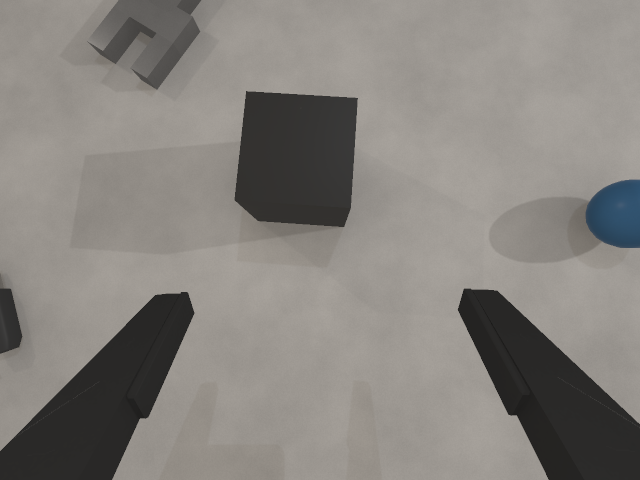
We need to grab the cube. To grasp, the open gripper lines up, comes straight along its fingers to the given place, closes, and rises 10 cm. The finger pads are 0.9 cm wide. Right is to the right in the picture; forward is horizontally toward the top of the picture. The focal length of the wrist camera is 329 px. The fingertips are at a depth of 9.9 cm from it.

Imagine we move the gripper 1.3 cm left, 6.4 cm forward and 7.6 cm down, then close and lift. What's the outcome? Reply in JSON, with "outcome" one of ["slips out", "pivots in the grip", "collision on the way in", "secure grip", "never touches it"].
{"outcome": "secure grip"}

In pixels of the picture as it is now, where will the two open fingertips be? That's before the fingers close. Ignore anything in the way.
[228, 176] and [373, 173]

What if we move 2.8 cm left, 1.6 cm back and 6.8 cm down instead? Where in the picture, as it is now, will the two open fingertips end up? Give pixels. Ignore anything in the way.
[190, 326] and [351, 324]
